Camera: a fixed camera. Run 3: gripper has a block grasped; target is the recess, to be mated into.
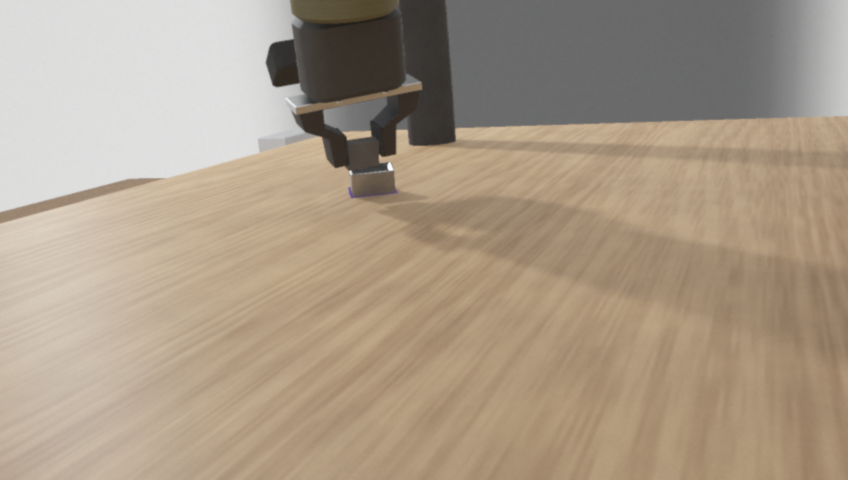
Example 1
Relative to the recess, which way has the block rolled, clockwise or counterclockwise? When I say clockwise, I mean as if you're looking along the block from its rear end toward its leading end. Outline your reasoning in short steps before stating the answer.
Across its leading end, its midline runs from (347, 169) to (376, 164)
Matched to the recess, that would run from (346, 167) to (376, 165)
So it's rolled about 13° counterclockwise
Answer: counterclockwise

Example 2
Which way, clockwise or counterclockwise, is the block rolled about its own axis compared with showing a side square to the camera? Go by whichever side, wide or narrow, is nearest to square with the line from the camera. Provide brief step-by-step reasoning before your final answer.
Across its leading end, its midline runs from (347, 169) to (376, 164)
Square to the camera, that would run from (346, 166) to (377, 166)
So it's rolled about 20° counterclockwise
Answer: counterclockwise

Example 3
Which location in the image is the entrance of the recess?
(371, 168)

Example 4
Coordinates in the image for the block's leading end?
(361, 166)

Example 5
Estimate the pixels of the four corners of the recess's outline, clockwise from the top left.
(353, 167), (387, 163), (389, 169), (355, 172)

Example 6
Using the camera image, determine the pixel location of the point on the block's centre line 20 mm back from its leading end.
(361, 141)

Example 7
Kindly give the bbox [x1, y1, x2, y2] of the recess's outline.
[353, 163, 389, 172]

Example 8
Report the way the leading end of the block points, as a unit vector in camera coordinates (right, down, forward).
[-0.01, 0.87, 0.49]

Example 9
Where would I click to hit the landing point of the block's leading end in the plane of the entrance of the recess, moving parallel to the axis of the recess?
(362, 172)

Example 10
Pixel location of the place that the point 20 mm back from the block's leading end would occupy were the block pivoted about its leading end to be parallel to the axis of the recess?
(359, 141)
